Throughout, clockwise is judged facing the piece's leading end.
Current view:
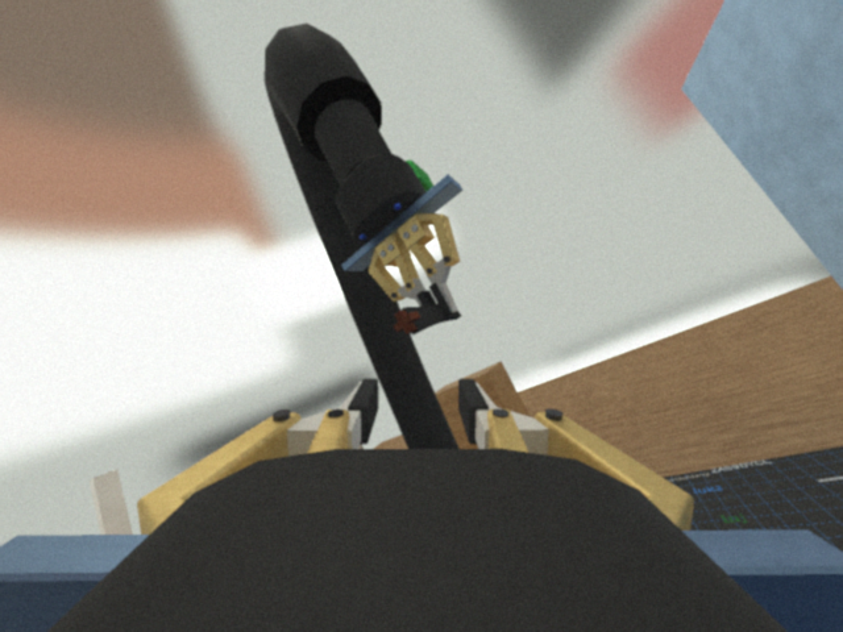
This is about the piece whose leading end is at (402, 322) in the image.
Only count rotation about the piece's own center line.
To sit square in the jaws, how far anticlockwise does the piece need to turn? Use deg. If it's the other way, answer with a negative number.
-7
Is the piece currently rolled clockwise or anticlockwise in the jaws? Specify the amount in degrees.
Anticlockwise, 7°
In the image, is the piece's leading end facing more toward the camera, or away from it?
Toward
